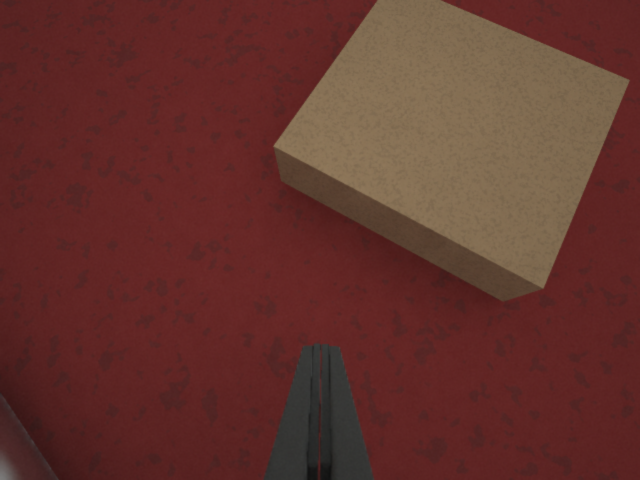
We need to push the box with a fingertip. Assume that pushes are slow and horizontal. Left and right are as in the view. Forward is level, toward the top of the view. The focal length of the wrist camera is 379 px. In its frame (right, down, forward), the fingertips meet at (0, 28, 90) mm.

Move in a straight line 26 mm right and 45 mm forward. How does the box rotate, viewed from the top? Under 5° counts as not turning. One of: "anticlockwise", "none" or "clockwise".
none

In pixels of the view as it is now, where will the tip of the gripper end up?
(417, 185)

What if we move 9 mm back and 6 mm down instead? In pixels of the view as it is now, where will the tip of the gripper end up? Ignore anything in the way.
(321, 394)
